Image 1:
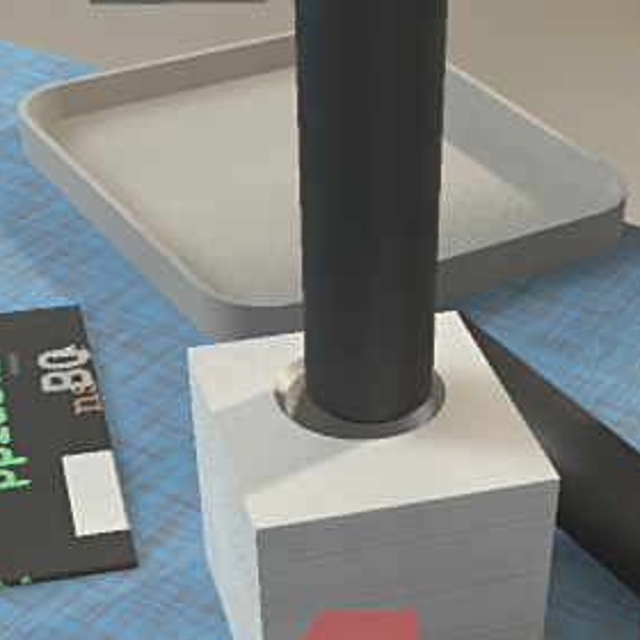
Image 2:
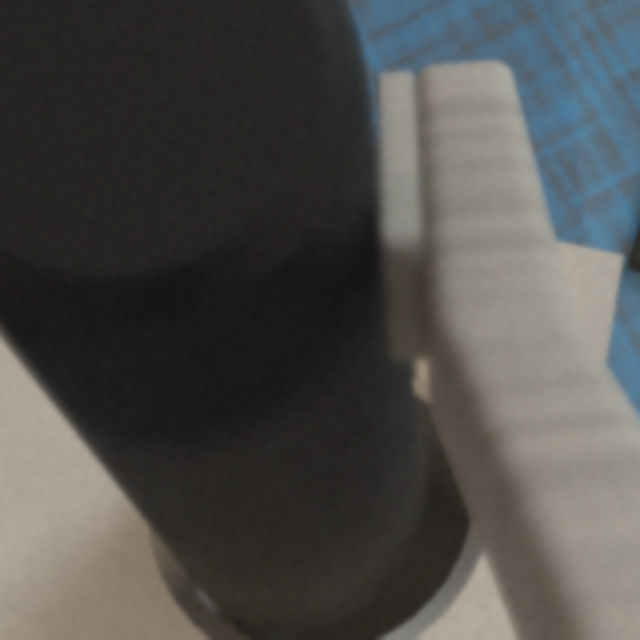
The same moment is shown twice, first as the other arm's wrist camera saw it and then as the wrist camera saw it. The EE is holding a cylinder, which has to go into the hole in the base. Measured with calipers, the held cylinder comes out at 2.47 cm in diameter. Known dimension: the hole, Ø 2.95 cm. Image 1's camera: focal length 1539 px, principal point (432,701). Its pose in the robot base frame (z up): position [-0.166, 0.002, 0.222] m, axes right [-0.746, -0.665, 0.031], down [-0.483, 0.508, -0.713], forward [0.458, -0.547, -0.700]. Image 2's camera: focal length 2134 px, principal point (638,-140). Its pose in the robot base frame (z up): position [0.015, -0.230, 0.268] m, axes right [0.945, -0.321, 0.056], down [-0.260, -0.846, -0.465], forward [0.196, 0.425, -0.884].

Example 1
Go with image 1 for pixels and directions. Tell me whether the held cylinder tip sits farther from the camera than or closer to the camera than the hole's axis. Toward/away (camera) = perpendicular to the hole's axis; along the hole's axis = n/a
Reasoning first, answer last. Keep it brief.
Image 1: tip at (368,393), hole at (360,390)
Image 2: tip at (300,498), hole at (321,490)
Let g be the gap along the axis, d the offset away from image 1's camera, and s the offset to the right in image 1
s ≈ 1.7 mm
In image 1 it looks -0.6 mm out along the axis: 0.84 g + 0.55 d = -0.6
In image 2 it looks 0.1 mm out along the axis: 0.21 g - 0.77 d - 0.61 s = 0.1
Solving: g = 0.2 mm, d = -1.4 mm
Answer: closer
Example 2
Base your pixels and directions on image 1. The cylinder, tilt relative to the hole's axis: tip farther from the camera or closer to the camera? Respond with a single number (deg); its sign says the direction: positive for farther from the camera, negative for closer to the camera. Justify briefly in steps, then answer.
If it were straight, the cylinder would be seen about 57° from end-on
It's seen about 57° from end-on
Its back end leans 57 - 57 = 0°
Answer: 0
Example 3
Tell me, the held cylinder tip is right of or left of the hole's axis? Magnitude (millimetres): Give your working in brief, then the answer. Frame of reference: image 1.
Tip at (368,393), hole at (360,390)
Gap along the axis ≈ 0.2 mm
Pushed straight in, it lands at (368,394)
Its miss has a component of 8.6 px right
Scale that way ≈ 5.14 px/mm
Offset = 8.6 / 5.14 = 1.7 mm
Answer: 1.7 mm right
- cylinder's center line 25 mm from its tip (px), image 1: (369,277)
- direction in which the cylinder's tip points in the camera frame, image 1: [-0.03, 0.71, 0.70]
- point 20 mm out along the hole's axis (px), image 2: (304,444)
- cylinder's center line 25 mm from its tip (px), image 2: (276,441)
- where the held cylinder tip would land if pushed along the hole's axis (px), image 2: (300,498)
